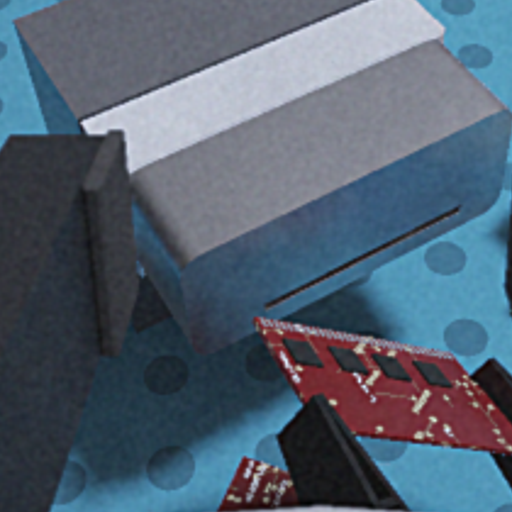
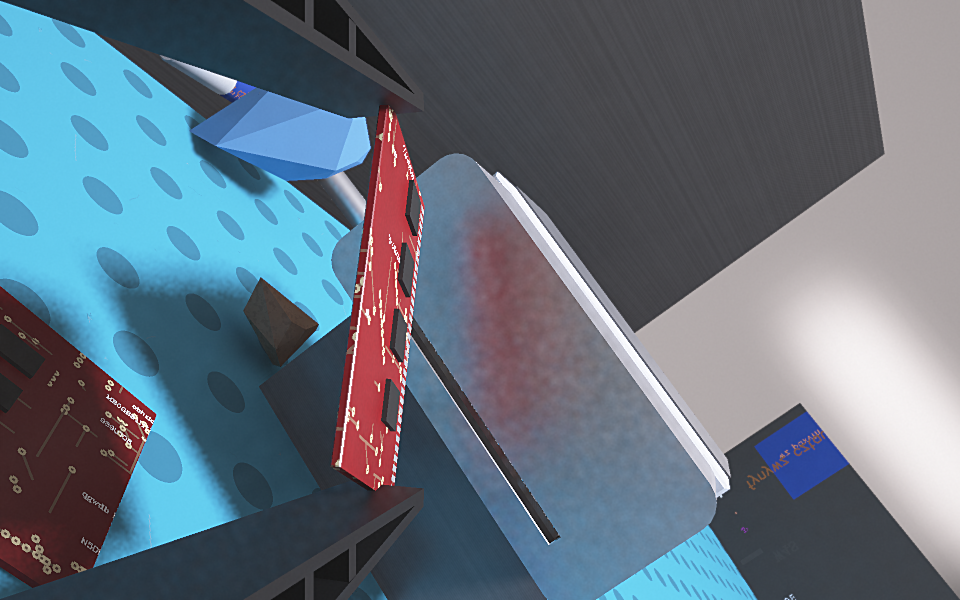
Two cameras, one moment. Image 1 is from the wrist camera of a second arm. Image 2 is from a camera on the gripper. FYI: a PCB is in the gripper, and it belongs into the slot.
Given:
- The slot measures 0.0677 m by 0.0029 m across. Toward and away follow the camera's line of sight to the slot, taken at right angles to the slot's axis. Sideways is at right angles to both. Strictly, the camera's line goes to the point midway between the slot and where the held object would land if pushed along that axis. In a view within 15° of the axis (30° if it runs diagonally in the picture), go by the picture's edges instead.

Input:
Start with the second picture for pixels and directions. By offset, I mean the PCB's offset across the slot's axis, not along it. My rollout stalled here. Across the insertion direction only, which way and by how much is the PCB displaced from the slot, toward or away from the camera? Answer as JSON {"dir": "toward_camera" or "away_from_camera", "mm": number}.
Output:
{"dir": "away_from_camera", "mm": 7.0}
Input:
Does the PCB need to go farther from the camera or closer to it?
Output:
Closer to the camera, by 7.0 mm.
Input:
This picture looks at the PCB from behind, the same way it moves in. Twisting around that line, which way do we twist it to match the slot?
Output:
Counterclockwise.
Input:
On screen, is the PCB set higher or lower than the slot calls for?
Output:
higher
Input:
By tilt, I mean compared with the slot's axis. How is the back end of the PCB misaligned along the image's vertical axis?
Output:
Tilted up
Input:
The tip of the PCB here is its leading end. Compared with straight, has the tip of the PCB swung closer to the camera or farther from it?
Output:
farther
